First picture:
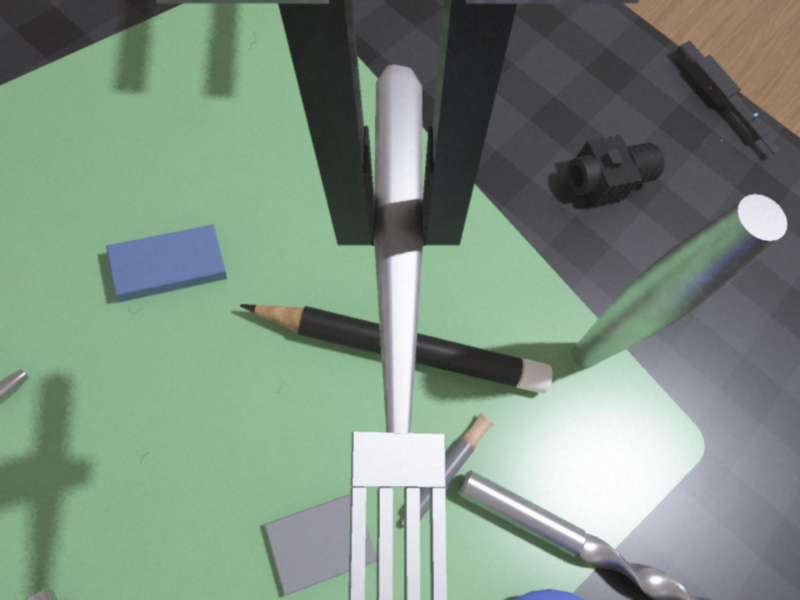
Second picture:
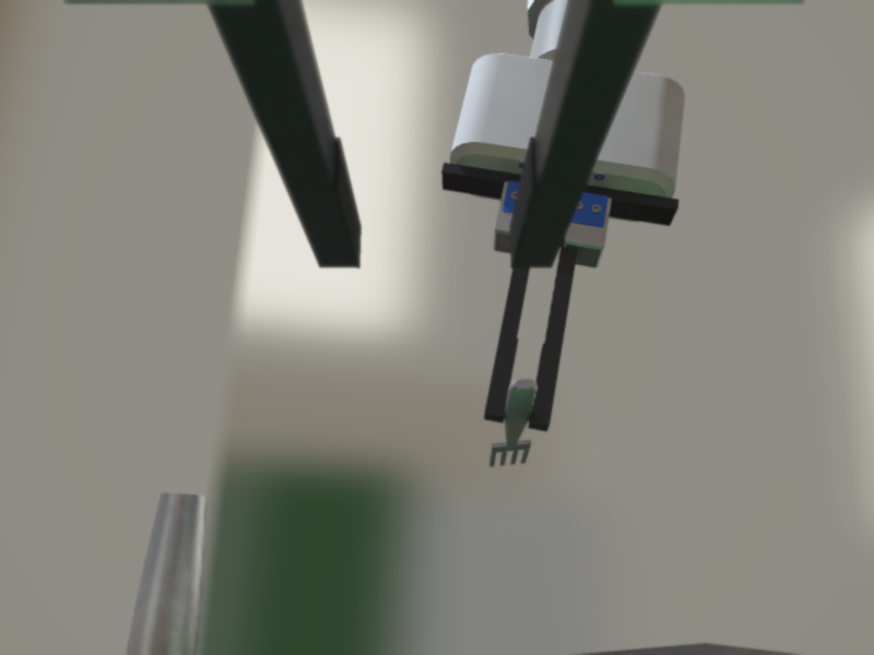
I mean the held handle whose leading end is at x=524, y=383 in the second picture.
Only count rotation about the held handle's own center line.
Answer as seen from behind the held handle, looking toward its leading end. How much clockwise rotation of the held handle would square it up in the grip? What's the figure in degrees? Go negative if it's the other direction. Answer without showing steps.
-17.7
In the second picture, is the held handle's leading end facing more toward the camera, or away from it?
toward
